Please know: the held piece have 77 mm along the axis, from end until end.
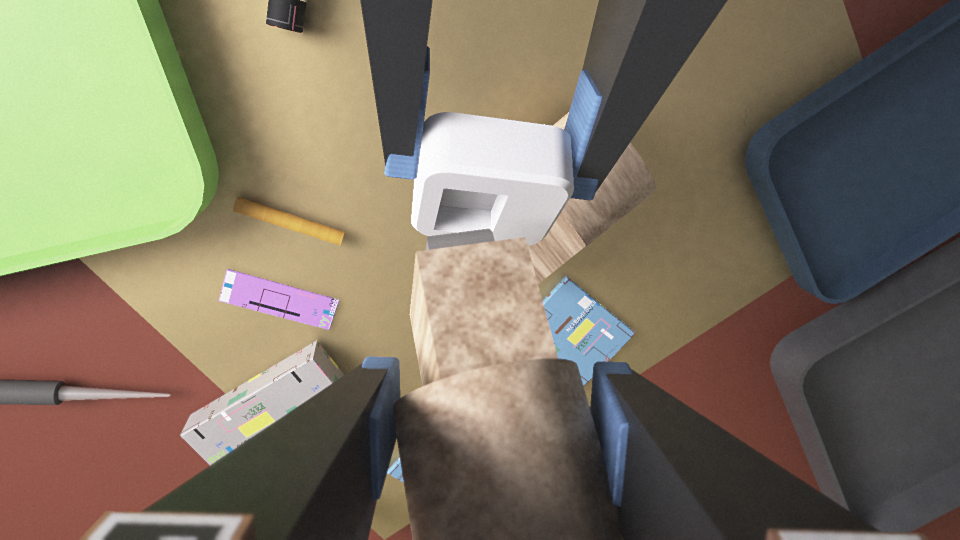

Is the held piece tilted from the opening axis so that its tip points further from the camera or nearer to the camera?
Nearer
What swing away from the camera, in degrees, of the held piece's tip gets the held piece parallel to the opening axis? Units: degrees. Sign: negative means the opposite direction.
2
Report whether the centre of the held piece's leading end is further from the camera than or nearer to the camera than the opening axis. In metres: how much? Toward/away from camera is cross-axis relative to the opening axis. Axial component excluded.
Nearer, 0.0019 m
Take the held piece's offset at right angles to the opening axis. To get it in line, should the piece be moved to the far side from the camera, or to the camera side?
To the far side from the camera, 1.9 mm.
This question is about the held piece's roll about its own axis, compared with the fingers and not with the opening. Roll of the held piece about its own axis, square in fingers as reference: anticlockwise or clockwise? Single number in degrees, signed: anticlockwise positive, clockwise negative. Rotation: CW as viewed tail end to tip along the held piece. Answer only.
-8
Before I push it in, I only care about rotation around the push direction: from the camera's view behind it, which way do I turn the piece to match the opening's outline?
Clockwise
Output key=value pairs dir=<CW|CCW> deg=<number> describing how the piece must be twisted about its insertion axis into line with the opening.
dir=CW deg=2
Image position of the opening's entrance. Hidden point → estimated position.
(468, 213)
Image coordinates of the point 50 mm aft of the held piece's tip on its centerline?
(495, 438)
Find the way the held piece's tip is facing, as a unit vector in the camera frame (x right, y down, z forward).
[-0.21, -0.91, 0.37]
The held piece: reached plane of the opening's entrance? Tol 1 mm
No
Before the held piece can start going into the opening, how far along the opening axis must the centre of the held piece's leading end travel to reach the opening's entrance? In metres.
0.0127 m
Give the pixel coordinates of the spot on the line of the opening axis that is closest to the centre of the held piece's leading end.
(467, 254)
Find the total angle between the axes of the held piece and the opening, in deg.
14 degrees
